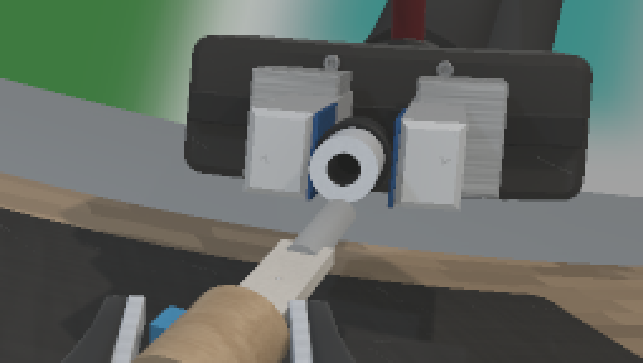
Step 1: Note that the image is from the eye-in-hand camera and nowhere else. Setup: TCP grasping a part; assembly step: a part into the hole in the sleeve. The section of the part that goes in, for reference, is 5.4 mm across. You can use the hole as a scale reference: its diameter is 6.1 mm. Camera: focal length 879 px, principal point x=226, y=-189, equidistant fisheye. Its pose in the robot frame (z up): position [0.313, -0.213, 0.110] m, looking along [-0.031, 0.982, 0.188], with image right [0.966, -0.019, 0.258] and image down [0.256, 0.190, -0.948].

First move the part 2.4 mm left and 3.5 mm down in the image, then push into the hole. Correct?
Not yet. That move goes the wrong way. Swing the part's back end 12 deg right and 14 deg up in the image, pivoting on its tip. Shift the part 2.4 mm left and 3.5 mm up in the image. Then guide it straight in.

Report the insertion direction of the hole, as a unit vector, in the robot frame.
[0.28, 0.96, 0.01]

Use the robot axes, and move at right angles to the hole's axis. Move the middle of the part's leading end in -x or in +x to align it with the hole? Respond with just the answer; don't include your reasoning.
-x

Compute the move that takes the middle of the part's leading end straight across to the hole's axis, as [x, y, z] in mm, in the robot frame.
[-3.1, 0.9, 2.7]

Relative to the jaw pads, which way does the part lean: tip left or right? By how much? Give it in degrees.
right, 25 deg

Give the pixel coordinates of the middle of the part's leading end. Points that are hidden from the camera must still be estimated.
x=340, y=212

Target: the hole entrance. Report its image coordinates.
x=343, y=169

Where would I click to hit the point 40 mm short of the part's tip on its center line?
x=230, y=341

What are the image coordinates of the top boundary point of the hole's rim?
x=343, y=153

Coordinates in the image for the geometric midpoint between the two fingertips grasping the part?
x=216, y=310

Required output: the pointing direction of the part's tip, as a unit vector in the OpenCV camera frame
[0.44, -0.01, 0.90]

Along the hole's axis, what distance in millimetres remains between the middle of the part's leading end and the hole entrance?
Hard to tell when looking along the axis: roughly 20 to 38 mm. A side view would settle it.

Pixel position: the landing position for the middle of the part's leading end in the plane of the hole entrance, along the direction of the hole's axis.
x=356, y=187

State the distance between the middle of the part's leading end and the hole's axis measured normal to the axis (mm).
4.3 mm
